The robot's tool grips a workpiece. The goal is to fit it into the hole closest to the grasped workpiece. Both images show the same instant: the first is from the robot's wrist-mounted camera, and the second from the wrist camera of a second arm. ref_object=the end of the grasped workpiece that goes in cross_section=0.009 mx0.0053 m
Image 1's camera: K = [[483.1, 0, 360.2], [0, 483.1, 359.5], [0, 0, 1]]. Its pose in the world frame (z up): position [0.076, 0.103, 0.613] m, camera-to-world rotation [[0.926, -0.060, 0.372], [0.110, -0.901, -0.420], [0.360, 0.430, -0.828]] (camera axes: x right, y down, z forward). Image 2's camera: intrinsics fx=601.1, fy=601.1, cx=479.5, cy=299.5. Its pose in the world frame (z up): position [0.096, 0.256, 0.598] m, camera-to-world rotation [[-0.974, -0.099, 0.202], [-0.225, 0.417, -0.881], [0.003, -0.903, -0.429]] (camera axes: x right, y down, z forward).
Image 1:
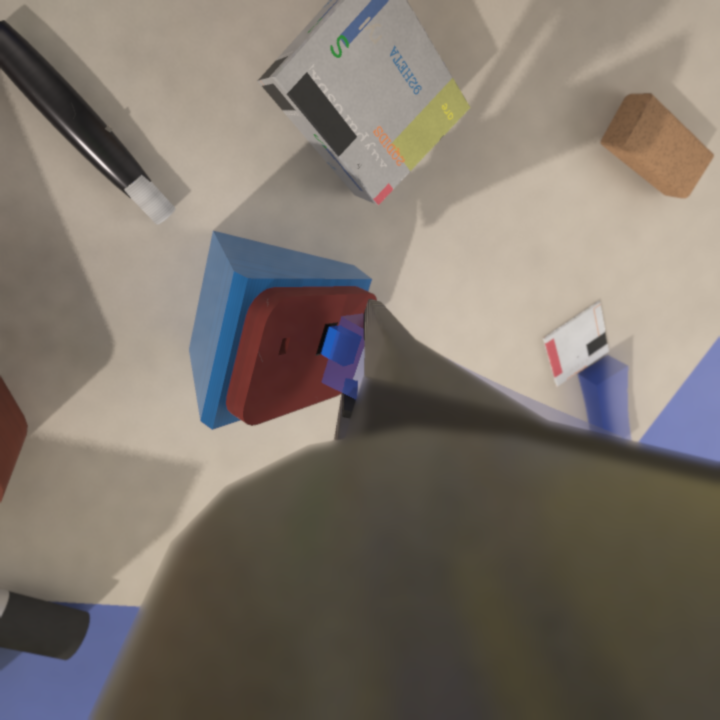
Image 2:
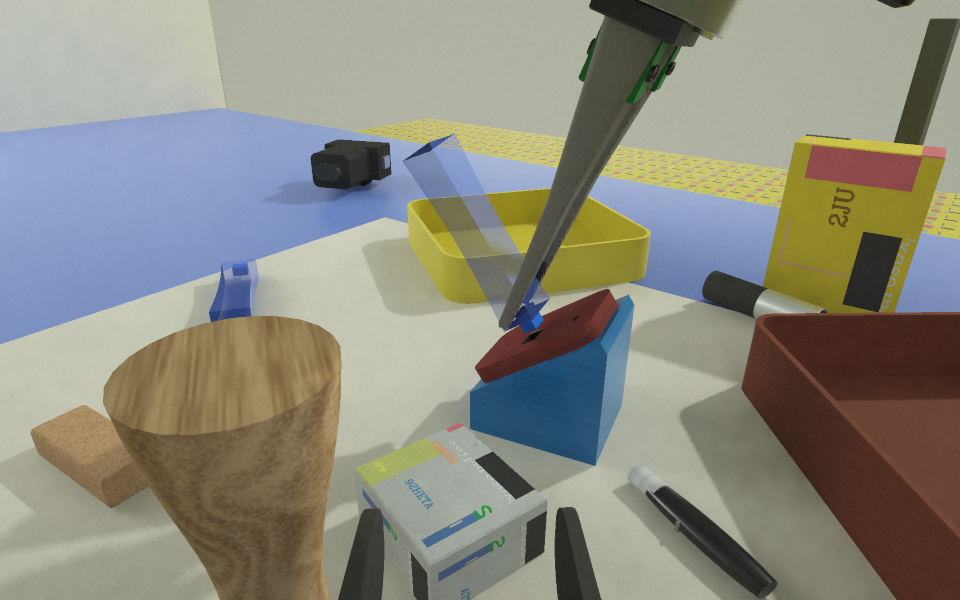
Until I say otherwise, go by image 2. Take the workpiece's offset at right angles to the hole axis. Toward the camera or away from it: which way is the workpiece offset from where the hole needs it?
Toward
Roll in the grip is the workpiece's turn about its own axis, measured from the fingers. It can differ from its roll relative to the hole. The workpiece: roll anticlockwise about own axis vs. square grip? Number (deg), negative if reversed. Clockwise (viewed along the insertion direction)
-4
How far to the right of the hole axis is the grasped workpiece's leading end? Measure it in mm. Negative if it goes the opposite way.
+3
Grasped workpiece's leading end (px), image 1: (330, 339)
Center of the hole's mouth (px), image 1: (326, 338)
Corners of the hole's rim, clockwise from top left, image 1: (325, 324), (337, 322), (328, 352), (316, 355)
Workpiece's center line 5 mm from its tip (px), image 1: (343, 346)
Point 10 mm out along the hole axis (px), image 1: (352, 352)
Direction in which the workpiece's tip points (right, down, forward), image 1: [-0.79, -0.43, 0.43]
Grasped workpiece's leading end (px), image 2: (534, 326)
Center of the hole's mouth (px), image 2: (532, 336)
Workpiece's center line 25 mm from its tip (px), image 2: (502, 272)
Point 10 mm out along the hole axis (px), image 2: (519, 315)
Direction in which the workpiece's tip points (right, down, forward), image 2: [0.51, 0.85, 0.14]
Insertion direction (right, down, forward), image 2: [0.51, 0.85, 0.14]
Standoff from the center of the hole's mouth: 4 mm
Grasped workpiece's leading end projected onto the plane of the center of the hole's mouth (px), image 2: (539, 334)
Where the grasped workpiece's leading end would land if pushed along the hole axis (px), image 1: (320, 334)
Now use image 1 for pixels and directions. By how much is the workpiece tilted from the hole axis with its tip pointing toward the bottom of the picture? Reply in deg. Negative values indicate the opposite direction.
0
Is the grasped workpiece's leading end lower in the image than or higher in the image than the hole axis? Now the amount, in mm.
0 mm
